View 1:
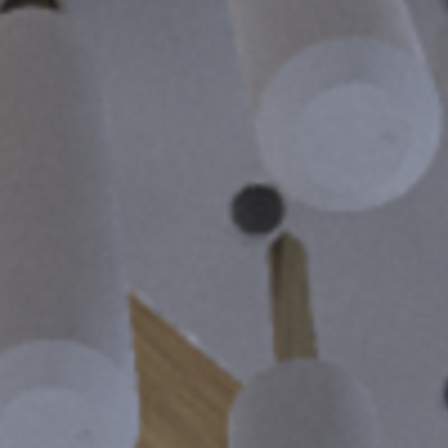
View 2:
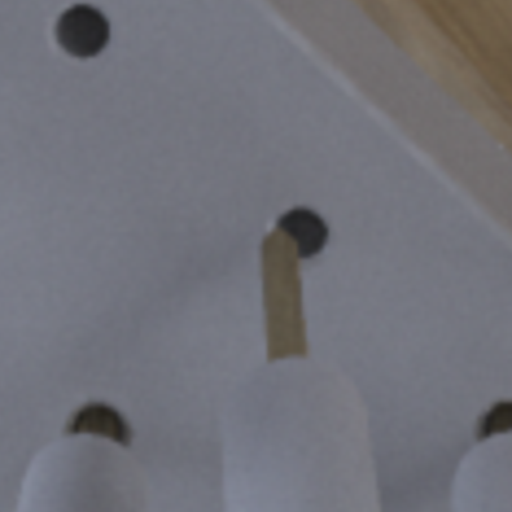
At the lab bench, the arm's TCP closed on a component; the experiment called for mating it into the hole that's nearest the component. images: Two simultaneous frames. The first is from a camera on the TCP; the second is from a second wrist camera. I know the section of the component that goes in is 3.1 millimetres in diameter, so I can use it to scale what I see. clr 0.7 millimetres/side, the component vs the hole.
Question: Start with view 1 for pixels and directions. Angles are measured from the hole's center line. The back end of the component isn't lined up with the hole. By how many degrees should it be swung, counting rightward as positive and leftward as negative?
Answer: +3°
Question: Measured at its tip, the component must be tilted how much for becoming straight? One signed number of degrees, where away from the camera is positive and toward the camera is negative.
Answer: -3°
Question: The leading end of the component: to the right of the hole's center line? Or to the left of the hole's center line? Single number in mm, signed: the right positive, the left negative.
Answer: 1.7
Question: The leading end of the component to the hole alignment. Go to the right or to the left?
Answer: Left
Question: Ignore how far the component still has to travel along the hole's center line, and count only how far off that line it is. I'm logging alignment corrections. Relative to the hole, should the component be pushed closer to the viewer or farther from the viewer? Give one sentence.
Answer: It should be pushed closer to the viewer.
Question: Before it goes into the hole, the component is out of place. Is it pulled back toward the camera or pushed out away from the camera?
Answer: Pushed out
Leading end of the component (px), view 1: (284,232)
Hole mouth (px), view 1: (258,213)
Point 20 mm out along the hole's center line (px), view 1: (280,318)
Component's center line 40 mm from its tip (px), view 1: (303,438)
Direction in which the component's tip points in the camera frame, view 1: [-0.02, -0.43, 0.90]
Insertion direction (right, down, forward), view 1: [-0.07, -0.47, 0.88]
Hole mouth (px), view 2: (300,236)
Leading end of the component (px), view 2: (276,228)
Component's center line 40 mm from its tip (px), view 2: (295,435)
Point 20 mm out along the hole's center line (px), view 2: (296,321)
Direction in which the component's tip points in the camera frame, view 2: [-0.02, -0.43, 0.90]
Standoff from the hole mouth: 1.3 mm
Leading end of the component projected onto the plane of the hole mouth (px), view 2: (276,223)
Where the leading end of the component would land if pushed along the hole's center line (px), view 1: (283,225)
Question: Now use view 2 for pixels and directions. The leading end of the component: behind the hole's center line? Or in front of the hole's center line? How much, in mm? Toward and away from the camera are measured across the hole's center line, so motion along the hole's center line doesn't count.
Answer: In front, 1.0 mm
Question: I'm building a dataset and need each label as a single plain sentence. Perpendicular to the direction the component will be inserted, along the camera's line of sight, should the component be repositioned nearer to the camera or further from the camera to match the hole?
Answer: It should be repositioned further from the camera.
